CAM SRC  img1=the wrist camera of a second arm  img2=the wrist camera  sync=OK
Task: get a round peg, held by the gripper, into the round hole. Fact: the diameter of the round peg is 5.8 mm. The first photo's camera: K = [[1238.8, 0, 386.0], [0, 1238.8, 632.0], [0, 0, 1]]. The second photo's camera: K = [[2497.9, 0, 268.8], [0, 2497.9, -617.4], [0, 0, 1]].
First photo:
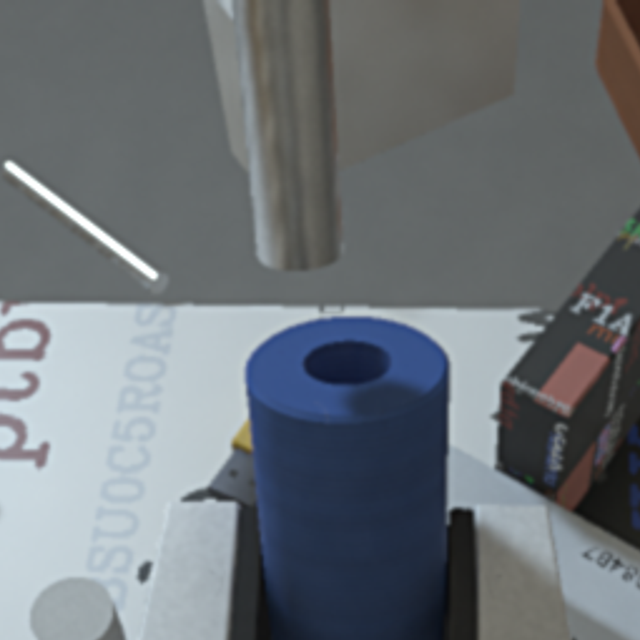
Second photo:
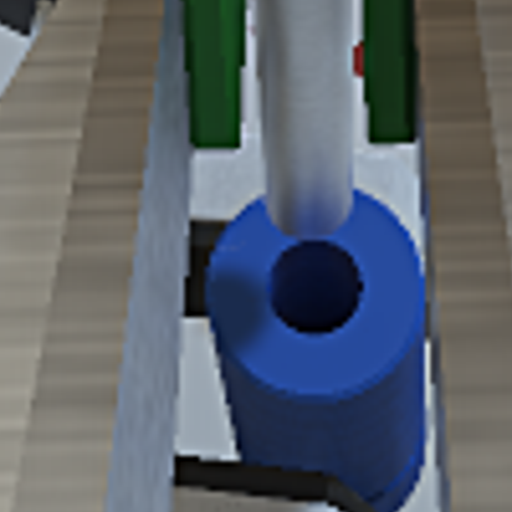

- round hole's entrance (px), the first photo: [347, 362]
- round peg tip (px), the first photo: [300, 252]
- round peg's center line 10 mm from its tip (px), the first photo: [288, 98]
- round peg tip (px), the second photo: [308, 197]
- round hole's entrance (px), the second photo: [314, 286]
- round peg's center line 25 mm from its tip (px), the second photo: [304, 34]
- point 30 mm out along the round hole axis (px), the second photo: [295, 112]
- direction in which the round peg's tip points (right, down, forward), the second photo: [0.02, 0.63, 0.77]
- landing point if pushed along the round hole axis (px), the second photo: [313, 244]
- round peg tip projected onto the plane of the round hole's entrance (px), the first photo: [307, 367]
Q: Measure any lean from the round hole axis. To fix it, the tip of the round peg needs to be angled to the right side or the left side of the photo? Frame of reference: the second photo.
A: It needs to be angled to the right side.
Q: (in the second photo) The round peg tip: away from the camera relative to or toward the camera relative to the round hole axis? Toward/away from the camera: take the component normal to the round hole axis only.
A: away
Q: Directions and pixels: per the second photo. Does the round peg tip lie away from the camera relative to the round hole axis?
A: yes
